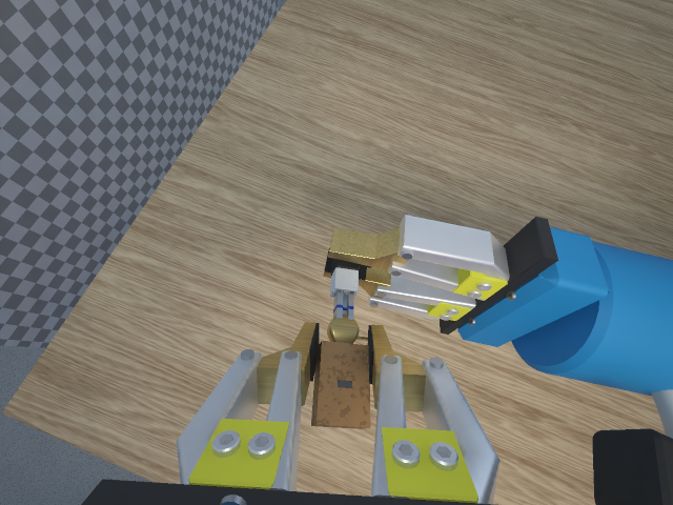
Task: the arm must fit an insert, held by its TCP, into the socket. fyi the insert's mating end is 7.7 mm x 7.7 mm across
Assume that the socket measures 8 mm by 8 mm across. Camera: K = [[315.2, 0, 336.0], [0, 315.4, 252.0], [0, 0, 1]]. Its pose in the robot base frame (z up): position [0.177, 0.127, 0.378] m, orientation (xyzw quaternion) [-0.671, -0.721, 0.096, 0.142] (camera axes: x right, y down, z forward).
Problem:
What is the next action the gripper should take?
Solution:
It's lined up and straight, so slide it straight in.

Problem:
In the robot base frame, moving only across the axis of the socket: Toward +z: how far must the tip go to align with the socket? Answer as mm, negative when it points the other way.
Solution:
0.1

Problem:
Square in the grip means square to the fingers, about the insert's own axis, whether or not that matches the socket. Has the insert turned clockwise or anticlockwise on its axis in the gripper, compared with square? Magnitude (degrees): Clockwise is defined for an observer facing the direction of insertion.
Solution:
Hard to tell from this view: probably between 39° clockwise and 9° clockwise. A closer look or another angle would help.

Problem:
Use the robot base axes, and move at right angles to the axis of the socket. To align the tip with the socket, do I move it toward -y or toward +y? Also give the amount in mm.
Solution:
0.0 mm

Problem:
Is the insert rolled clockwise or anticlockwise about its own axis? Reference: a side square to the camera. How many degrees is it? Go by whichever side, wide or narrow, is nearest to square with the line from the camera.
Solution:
Can't tell exactly from this view: probably between 29° clockwise and 1° anticlockwise. I'd look again from closer, or from another side.

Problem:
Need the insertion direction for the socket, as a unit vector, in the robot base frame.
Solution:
[-0.98, 0.00, -0.21]

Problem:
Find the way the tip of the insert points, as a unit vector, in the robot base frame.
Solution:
[-0.98, 0.00, -0.21]

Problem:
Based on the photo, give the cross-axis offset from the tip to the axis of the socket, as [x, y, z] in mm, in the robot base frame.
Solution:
[0.0, 0.0, 0.1]
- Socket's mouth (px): (344, 294)
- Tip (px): (343, 296)
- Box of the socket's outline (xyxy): [333, 289, 354, 298]
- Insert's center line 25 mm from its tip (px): (342, 350)
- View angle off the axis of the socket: 66°
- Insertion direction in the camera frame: [0.04, -0.85, 0.53]
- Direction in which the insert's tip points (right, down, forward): [0.04, -0.85, 0.53]
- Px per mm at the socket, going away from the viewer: 0.9
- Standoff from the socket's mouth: 0.9 mm
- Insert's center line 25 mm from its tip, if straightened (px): (342, 350)
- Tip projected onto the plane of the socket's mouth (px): (344, 294)
